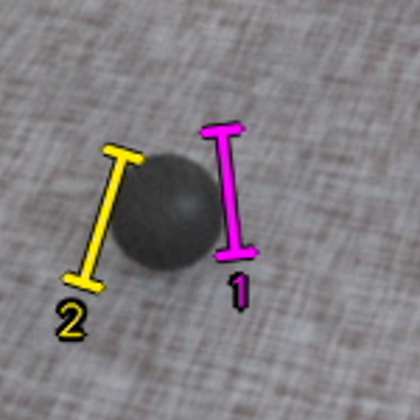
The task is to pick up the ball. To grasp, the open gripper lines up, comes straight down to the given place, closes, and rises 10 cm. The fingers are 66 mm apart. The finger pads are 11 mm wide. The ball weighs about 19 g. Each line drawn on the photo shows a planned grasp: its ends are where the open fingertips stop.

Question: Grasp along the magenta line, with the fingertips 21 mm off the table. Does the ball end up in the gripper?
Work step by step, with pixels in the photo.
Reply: Open fingertips: (221, 130) and (235, 254)
Way in: clear.
The fingers overlap it by 11 mm from their tips.
They only catch its edge, so the first finger pushes it aside.
Answer: No
